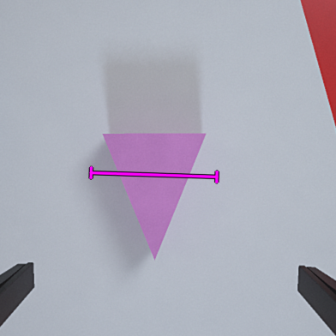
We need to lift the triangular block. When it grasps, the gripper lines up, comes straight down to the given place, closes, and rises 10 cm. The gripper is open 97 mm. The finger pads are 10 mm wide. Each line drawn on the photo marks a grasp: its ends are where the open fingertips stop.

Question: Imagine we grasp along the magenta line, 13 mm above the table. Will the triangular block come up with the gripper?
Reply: Yes
